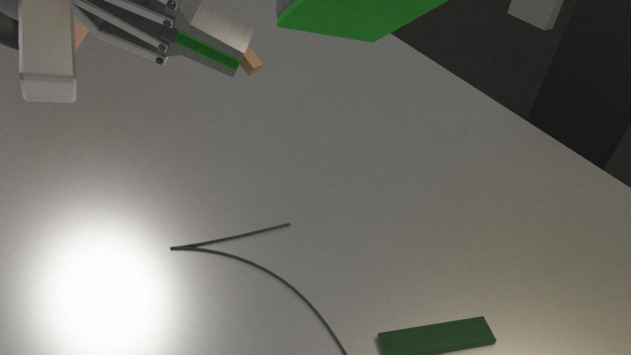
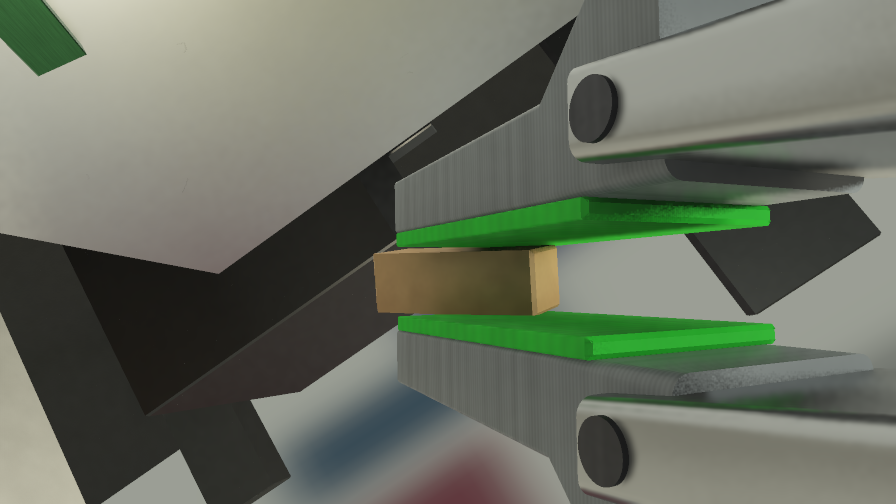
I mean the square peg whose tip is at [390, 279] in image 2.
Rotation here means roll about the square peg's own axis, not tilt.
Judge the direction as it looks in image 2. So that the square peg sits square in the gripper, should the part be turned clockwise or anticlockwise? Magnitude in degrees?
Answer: 6.9° clockwise
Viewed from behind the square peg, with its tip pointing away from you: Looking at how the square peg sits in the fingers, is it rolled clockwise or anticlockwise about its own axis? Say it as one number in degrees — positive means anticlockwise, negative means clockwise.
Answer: 6.9
